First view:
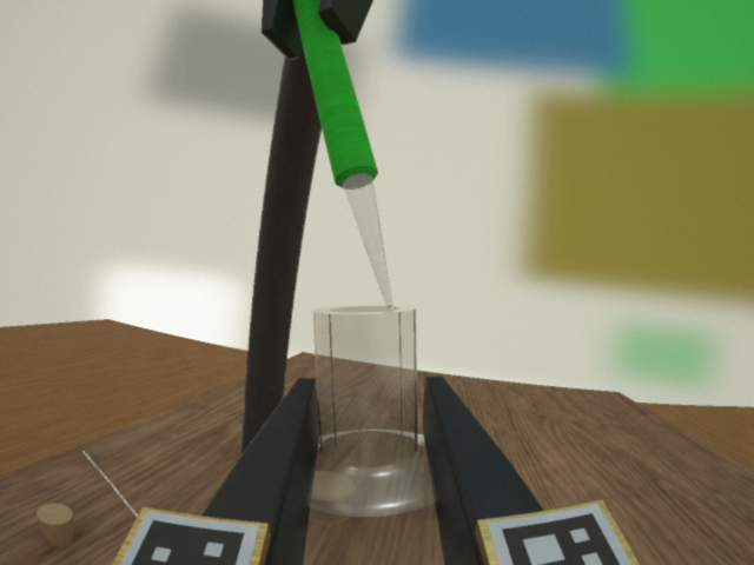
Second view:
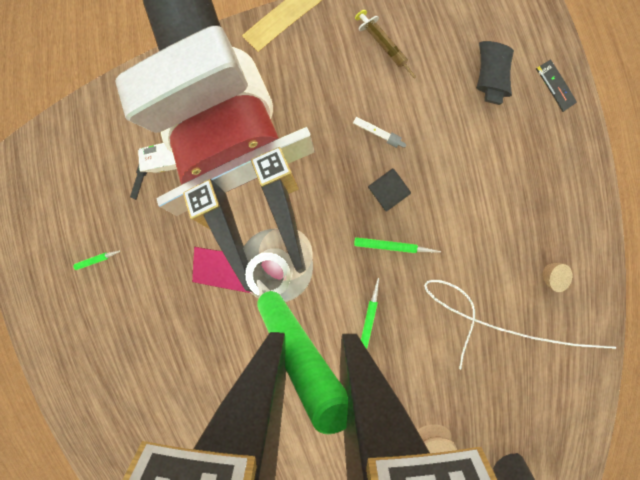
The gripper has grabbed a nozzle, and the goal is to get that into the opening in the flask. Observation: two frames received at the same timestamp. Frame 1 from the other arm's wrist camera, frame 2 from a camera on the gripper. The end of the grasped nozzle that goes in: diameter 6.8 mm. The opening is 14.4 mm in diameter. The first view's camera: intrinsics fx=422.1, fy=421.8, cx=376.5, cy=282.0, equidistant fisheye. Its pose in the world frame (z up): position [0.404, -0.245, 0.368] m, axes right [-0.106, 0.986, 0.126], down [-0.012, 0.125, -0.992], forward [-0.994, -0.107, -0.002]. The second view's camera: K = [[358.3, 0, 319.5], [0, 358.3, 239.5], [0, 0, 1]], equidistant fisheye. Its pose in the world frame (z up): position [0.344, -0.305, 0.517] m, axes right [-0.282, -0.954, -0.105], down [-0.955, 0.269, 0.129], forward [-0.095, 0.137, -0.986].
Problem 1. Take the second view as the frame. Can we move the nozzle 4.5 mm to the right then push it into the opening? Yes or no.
No. Tilt the nozzle's back end 17° to the left and 7° toward the top of the picture, pivoting on its tip. Then make that move, and guide it straight in.
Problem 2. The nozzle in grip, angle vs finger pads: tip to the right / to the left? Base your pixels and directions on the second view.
left
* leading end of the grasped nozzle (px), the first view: [389, 306]
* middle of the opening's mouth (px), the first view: [364, 309]
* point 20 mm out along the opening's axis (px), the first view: [361, 210]
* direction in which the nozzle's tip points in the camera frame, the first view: [0.24, 0.95, -0.20]
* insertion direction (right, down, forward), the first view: [0.03, 1.00, 0.03]
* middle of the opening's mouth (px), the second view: [268, 275]
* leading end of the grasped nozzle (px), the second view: [258, 281]
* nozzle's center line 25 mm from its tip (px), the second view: [268, 299]
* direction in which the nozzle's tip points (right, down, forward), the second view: [-0.31, -0.17, 0.93]
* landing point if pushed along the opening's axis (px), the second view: [258, 281]
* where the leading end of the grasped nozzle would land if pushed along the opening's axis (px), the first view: [389, 308]
